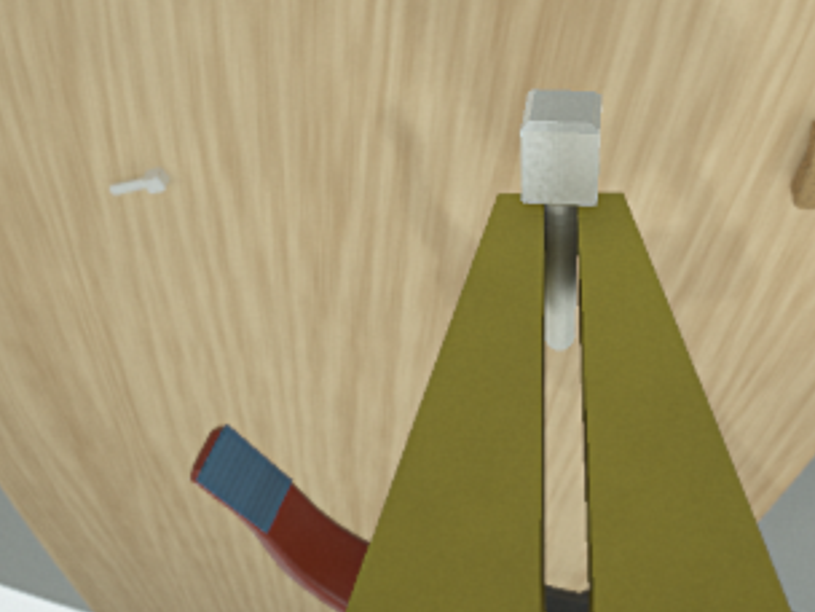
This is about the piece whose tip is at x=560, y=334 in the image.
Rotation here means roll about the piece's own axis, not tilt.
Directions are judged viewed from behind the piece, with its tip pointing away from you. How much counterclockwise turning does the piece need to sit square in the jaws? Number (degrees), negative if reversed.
4
